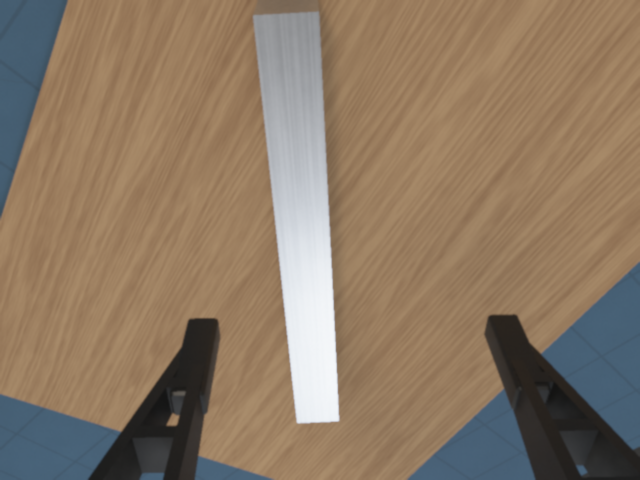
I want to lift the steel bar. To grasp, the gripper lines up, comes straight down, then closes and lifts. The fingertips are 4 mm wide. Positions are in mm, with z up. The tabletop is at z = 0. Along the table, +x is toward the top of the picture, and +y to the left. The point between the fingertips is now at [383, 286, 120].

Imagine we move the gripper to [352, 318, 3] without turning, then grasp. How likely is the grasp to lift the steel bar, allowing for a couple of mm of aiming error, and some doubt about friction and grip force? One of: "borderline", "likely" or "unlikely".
borderline
